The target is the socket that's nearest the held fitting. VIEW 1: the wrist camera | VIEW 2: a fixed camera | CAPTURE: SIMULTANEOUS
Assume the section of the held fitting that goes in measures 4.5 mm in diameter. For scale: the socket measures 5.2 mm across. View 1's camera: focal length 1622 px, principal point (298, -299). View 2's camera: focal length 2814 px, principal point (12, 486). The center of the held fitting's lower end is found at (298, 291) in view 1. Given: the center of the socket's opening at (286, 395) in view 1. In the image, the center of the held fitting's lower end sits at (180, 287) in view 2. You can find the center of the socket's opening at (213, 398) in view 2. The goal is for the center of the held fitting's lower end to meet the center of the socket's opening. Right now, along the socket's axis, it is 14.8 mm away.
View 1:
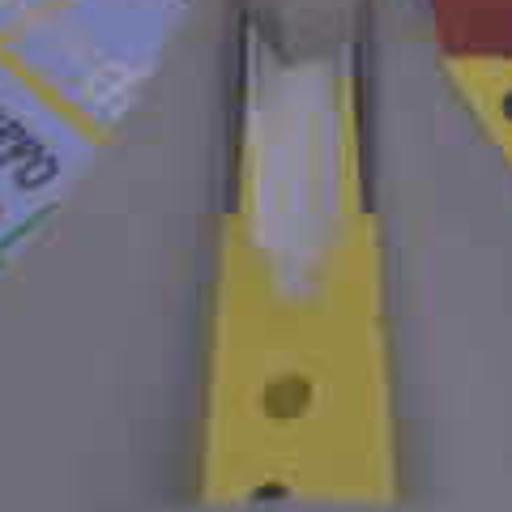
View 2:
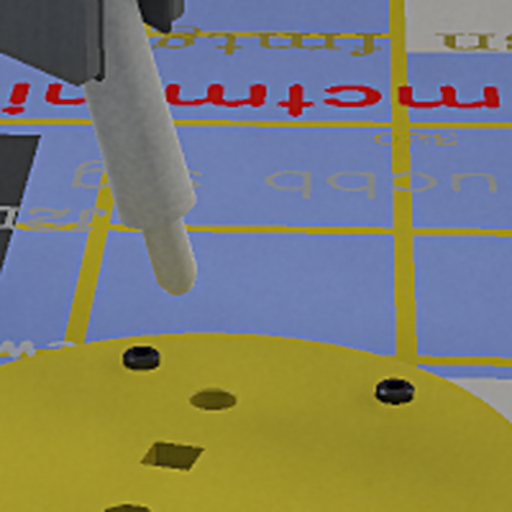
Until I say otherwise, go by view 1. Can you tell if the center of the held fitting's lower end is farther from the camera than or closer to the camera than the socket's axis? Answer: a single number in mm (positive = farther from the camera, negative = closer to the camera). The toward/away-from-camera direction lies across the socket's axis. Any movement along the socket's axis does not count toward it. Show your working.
View 1: tip at (298, 291), socket at (286, 395)
View 2: tip at (180, 287), socket at (213, 398)
Let g be the gap along the axis, d the offset away from view 1's camera, and s the offset to the right in view 1
s ≈ 4.7 mm
In view 1 it looks 8.1 mm out along the axis: 0.64 g + 0.77 d - 0.02 s = 8.1
In view 2 it looks 11.8 mm out along the axis: 0.9 g - 0.19 d - 0.4 s = 11.8
Solving: g = 14.8 mm, d = -1.7 mm
So: -1.7

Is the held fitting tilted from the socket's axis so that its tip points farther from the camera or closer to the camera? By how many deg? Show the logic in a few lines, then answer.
Tip at (298, 291)
30 mm back along its center line: (298, 78)
If it were straight, that would be at (214, 62)
The difference has a component of 37.9 px closer to the camera
At about 7.61 px/mm, that's 37.9 / 7.61 = 5.0 mm
Its tail end leans asin(5.0 / 30) = 10° that way, so its tip points farther from the camera
So: 10 degrees farther

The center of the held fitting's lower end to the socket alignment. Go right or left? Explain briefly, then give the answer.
Tip at (298, 291), socket at (286, 395)
Gap along the axis ≈ 14.8 mm
Pushed straight in, it lands at (334, 389)
Its miss has a component of 46.8 px right
Scale that way ≈ 10.0 px/mm
Offset = 46.8 / 10.0 = 4.7 mm
So: Left

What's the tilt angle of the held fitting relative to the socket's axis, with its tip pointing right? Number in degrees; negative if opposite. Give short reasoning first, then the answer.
Tip at (298, 291)
30 mm back along its center line: (298, 78)
If it were straight, that would be at (214, 62)
The difference has a component of 70.6 px right
At about 11.58 px/mm, that's 70.6 / 11.58 = 6.1 mm
Its tail end leans asin(6.1 / 30) = 12° that way, so its tip points left
So: -12
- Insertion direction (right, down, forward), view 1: [0.24, 0.84, 0.48]
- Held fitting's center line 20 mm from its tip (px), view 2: (133, 124)
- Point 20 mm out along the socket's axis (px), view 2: (213, 230)
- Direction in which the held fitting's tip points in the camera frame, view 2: [0.27, 0.80, 0.53]
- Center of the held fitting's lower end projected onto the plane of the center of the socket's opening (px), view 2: (180, 412)
